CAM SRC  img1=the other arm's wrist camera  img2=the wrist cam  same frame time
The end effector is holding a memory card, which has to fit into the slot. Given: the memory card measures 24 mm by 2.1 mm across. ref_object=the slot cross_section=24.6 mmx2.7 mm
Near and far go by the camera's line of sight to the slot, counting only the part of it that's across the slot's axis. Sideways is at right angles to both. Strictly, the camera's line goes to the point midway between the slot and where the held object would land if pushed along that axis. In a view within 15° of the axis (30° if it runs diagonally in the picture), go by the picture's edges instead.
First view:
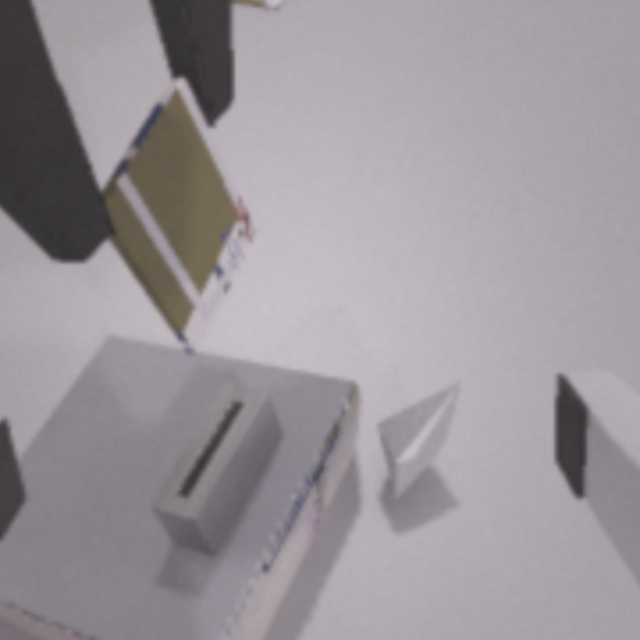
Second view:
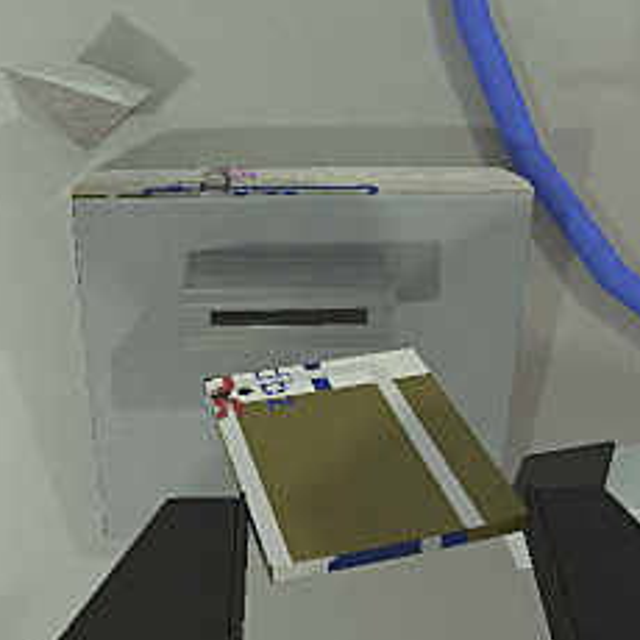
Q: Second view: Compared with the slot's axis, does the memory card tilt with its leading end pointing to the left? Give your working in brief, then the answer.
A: Leading end at (310, 370)
30 mm back along its center line: (397, 535)
If it were straight, that would be at (333, 544)
The difference has a component of 64.6 px to the right
At about 11.32 px/mm, that's 64.6 / 11.32 = 5.7 mm
Its rear end leans asin(5.7 / 30) = 11° that way, so its leading end points to the left
So: yes
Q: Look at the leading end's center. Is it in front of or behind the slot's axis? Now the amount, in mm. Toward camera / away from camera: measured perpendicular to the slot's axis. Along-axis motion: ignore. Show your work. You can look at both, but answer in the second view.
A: The second view: leading end at (310, 370), slot at (289, 318)
The first view: leading end at (223, 289), slot at (210, 446)
Let g be the gap along the axis, d the offset away from the second view's camera, and s the offset to the right in the second view
s ≈ 1.9 mm
In the second view it looks 6.1 mm out along the axis: 0.47 g + 0.88 d - 0.01 s = 6.1
In the first view it looks 21.0 mm out along the axis: 0.68 g + 0.48 d - 0.55 s = 21.0
Solving: g = 44.2 mm, d = -16.6 mm
So: 16.6 mm in front
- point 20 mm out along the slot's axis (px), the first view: (179, 379)
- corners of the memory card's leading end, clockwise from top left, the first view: (246, 229), (257, 230), (199, 355), (186, 353)
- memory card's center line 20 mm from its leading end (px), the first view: (173, 202)
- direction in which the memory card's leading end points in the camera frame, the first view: [0.26, 0.48, 0.84]
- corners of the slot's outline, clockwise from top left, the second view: (210, 312), (368, 309), (367, 324), (210, 327)
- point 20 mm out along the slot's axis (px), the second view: (296, 386)
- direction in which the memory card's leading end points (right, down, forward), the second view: [-0.28, -0.40, 0.88]
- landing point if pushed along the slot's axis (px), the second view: (290, 216)
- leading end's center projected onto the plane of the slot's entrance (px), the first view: (287, 465)
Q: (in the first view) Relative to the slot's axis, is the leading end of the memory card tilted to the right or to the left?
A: right
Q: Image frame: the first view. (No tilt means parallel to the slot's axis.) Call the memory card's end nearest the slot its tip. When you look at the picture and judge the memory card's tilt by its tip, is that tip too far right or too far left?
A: The tip is too far right.
